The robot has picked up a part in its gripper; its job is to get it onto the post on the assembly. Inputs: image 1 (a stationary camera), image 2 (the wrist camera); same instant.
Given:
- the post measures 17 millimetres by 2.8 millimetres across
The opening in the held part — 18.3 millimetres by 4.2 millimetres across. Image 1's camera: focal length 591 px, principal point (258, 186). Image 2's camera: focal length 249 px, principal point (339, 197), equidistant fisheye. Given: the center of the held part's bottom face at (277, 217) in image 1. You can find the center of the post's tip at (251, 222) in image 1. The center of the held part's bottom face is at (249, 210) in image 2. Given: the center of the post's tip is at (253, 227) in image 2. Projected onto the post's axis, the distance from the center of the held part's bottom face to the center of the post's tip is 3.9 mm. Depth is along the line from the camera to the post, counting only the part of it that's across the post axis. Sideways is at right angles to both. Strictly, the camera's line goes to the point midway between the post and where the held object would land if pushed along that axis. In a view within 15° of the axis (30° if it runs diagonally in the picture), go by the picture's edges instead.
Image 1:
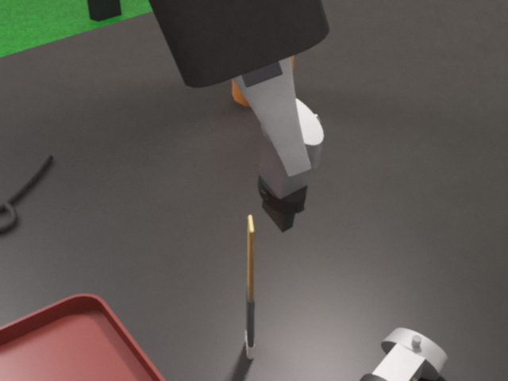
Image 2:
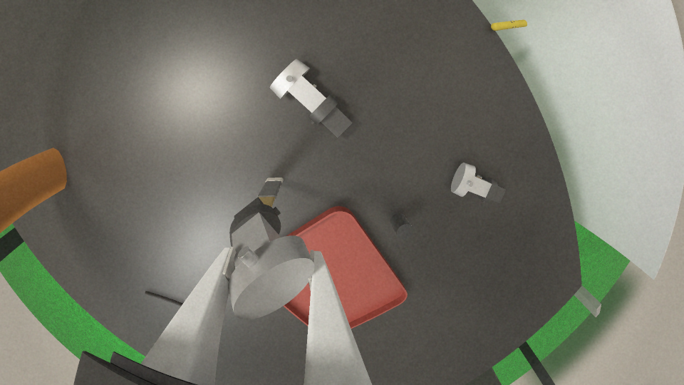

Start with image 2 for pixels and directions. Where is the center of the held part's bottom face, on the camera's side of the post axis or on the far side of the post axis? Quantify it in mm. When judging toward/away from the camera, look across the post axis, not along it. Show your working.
Image 2: leading end at (249, 210), post at (253, 227)
Image 1: leading end at (277, 217), post at (251, 222)
Let g be the gap along the axis, d the offset away from image 2's camera, and s the offset to the right in image 2
s ≈ -7.9 mm
In image 2 it looks -9.4 mm out along the axis: 0.53 g + 0.85 d + 0.03 s = -9.4
In image 1 it looks 3.6 mm out along the axis: 0.8 g + 0.28 d - 0.54 s = 3.6
Solving: g = 3.8 mm, d = -13.1 mm
Answer: 13.1 mm to the camera's side
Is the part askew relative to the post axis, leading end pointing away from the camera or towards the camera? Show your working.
Leading end at (249, 210)
50 mm back along its center line: (258, 246)
If it were straight, that would be at (227, 251)
The difference has a component of 15.2 px towards the camera
At about 1.52 px/mm, that's 15.2 / 1.52 = 10.0 mm
Its tail end leans asin(10.0 / 50) = 12° that way, so its leading end points away from the camera
Answer: away
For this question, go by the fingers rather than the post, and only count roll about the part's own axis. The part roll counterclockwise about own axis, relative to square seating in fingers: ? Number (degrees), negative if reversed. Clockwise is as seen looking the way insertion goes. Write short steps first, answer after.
Across its leading end, its midline runs from (237, 219) to (261, 200)
Square in the fingers, that would run from (233, 212) to (264, 207)
So it's rolled about 31° counterclockwise
Answer: 31
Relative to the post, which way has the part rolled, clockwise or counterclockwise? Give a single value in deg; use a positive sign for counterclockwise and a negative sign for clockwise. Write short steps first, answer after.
Across its leading end, its midline runs from (237, 219) to (261, 200)
Matched to the post, that would run from (233, 212) to (264, 207)
So it's rolled about 30° counterclockwise
Answer: 30
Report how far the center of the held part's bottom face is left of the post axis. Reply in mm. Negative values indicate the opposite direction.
7.9
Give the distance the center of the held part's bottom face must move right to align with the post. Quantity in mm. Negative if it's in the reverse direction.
7.9
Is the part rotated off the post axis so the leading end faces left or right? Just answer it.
left
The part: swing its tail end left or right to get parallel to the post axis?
left
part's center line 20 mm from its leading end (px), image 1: (280, 197)
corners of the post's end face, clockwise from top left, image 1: (248, 215), (251, 215), (253, 230), (250, 230)
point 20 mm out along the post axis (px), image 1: (251, 195)
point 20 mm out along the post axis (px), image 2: (246, 242)
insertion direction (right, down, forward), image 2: [-0.09, -0.38, 0.92]
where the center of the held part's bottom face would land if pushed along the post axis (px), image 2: (250, 208)
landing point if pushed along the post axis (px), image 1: (276, 222)
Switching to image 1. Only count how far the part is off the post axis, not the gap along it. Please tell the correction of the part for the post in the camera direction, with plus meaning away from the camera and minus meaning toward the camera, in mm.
-1.3 mm
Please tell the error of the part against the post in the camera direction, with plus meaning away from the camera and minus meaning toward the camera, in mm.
+1.3 mm
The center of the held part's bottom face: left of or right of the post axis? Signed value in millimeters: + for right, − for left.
15.4
